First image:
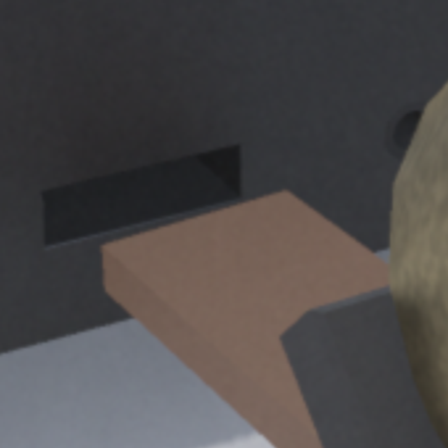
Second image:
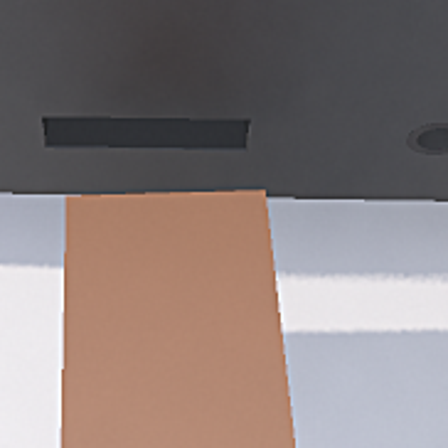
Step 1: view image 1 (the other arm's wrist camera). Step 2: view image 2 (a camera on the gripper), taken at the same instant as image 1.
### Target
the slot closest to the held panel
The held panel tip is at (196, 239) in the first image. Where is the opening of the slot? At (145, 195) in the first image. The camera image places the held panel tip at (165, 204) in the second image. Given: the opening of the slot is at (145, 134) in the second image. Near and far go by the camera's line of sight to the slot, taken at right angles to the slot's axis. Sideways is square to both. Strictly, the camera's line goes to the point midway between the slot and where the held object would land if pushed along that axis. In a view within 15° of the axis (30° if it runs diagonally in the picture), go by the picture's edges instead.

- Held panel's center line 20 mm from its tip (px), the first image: (273, 302)
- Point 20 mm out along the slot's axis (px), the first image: (213, 261)
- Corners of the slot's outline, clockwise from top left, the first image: (42, 191), (242, 144), (242, 198), (45, 247)
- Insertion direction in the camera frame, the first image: [-0.46, -0.45, 0.76]
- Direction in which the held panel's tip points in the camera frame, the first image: [-0.49, -0.41, 0.77]
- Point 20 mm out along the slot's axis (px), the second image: (145, 267)
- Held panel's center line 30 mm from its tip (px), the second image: (176, 426)
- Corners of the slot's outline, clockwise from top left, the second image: (42, 117), (249, 120), (245, 150), (46, 147)
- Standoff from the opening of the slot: 9.5 mm
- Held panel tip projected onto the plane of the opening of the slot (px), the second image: (165, 144)
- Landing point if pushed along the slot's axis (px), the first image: (164, 208)
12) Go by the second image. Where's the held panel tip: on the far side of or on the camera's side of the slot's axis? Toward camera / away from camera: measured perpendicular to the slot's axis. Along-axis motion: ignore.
Far side
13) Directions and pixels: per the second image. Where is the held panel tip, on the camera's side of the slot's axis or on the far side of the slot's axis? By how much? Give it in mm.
Far side, 2.8 mm
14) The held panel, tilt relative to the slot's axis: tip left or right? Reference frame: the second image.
Left
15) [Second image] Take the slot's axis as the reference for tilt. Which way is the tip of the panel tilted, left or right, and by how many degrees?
Left, 2 degrees
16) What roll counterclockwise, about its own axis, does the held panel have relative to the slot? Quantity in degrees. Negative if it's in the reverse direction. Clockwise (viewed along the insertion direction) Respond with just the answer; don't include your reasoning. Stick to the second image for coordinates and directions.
1
